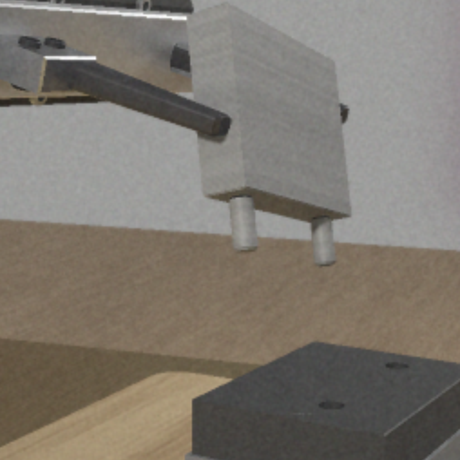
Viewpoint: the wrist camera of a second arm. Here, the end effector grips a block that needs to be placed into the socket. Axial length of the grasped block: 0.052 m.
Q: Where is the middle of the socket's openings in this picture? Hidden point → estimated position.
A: (366, 384)

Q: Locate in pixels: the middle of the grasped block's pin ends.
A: (288, 258)

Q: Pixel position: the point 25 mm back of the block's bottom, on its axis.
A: (277, 151)

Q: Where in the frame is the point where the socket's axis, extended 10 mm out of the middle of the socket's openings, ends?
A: (367, 343)

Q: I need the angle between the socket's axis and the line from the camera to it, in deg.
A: 73 deg

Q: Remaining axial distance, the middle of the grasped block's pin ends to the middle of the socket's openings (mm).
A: 30.1 mm

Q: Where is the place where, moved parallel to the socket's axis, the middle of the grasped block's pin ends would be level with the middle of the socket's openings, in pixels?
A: (286, 386)

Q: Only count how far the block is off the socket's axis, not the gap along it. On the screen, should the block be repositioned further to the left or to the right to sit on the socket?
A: It should be repositioned further to the right.

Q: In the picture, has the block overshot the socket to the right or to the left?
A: It has overshot to the left.

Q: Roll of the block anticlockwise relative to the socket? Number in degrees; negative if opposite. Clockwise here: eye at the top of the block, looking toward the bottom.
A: 0

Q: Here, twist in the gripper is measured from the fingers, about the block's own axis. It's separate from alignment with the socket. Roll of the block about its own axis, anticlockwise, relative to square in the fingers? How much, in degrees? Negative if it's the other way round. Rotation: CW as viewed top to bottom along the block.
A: 2

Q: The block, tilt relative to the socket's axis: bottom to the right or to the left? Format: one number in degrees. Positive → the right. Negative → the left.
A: 7

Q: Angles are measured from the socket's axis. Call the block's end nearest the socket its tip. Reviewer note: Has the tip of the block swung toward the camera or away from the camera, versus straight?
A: The tip has swung 19° toward the camera.

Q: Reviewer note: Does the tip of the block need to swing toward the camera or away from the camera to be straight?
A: The tip needs to swing 19° away from the camera.

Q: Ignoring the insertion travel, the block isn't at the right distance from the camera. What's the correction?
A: Move it farther from the camera.

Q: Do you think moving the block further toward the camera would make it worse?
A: Yes
